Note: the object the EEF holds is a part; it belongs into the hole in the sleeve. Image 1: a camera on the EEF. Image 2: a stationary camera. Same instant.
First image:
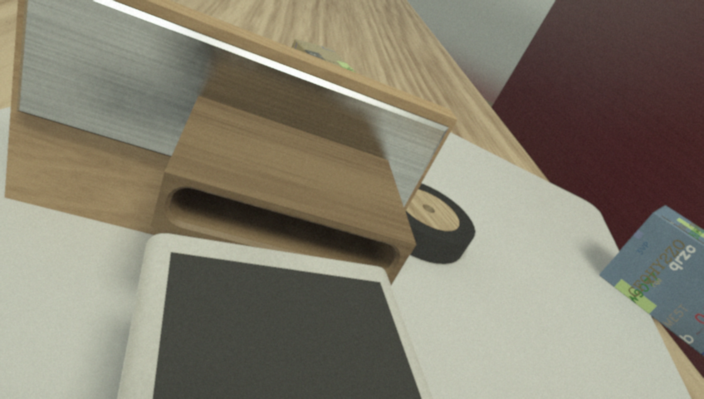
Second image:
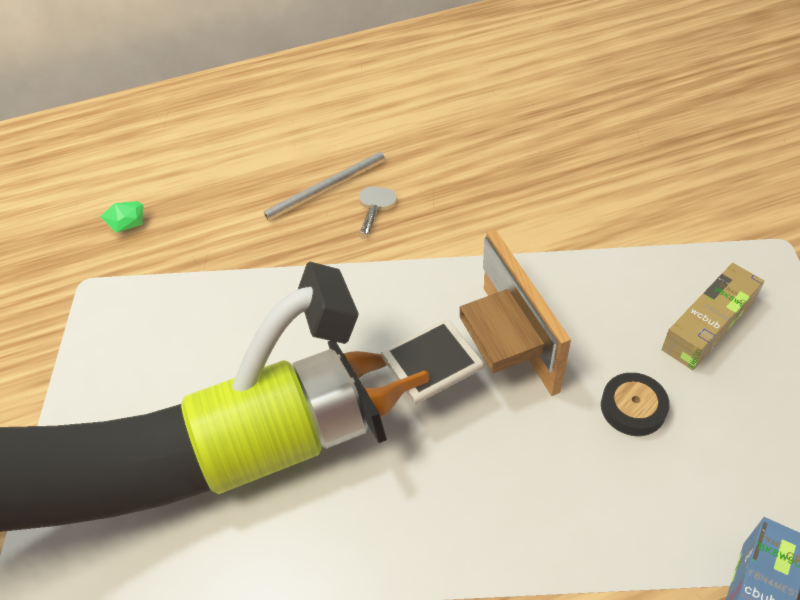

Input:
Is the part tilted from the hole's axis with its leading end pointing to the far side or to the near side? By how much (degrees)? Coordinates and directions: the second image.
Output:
far side, 3.6 deg

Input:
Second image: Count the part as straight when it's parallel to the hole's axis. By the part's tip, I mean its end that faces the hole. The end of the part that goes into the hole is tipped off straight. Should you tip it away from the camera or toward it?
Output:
toward

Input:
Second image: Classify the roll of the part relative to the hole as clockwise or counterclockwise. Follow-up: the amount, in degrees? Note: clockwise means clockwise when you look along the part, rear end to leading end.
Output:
counterclockwise, 1.2 deg

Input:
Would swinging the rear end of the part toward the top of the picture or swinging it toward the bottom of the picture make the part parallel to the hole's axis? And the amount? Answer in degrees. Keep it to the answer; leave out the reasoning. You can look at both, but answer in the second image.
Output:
up, 6.3 deg

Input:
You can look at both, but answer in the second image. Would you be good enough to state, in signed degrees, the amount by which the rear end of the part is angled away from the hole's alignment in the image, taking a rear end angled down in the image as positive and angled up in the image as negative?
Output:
+6.3°

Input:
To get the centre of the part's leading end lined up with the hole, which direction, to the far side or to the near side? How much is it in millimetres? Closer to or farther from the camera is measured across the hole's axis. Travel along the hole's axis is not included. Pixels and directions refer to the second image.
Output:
near side, 3.0 mm

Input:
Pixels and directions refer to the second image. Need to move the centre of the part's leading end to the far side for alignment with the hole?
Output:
no

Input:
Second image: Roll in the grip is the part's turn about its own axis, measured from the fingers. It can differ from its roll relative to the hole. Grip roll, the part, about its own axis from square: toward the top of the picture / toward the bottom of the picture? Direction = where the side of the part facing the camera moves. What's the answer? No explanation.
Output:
down
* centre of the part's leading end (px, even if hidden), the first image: (275, 264)
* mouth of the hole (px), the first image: (289, 235)
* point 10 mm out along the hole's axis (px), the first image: (288, 268)
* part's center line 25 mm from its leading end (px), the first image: (289, 376)
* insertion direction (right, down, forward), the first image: [-0.10, -0.55, 0.83]
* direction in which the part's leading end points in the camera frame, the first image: [-0.21, -0.58, 0.79]
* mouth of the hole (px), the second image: (475, 339)
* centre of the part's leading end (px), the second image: (465, 342)
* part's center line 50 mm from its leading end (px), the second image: (402, 375)
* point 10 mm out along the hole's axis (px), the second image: (462, 344)
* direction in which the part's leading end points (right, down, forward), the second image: [0.87, -0.42, 0.27]
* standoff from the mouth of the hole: 7.1 mm
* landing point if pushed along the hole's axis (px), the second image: (474, 339)
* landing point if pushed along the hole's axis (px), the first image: (276, 241)

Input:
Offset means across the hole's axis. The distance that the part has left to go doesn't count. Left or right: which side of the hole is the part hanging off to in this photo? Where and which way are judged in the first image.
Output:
left

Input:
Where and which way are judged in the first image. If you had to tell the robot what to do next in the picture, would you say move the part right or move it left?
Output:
I'd say move it right.
